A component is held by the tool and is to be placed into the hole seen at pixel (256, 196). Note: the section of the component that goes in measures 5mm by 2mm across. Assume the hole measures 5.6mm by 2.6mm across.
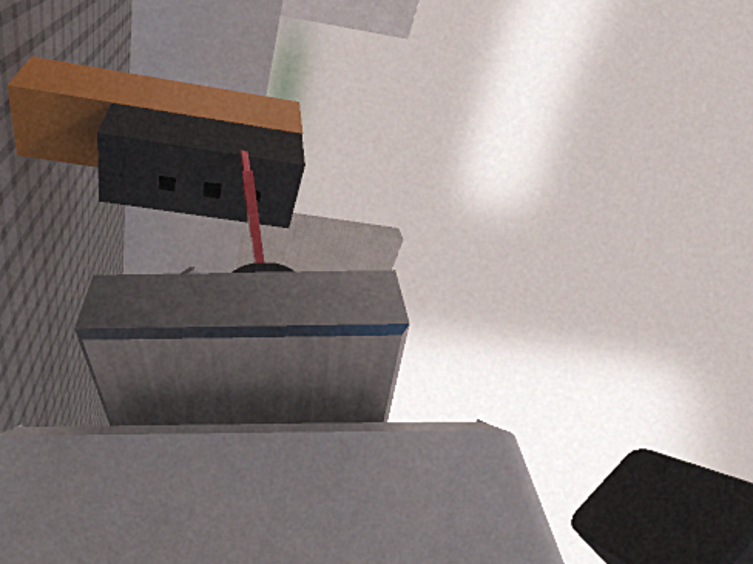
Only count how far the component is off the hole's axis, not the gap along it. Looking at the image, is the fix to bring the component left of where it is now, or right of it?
The fix is to bring it right.
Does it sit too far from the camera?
No.
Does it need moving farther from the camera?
Yes.
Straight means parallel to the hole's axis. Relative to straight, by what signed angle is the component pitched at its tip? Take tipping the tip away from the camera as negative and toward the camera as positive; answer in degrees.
+4°
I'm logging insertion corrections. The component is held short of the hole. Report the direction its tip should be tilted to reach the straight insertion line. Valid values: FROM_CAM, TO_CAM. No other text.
FROM_CAM
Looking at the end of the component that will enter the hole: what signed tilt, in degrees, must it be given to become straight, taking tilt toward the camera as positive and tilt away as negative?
-4°
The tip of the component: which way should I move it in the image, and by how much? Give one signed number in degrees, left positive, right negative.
-6°
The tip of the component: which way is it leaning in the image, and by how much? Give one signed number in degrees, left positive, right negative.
6°
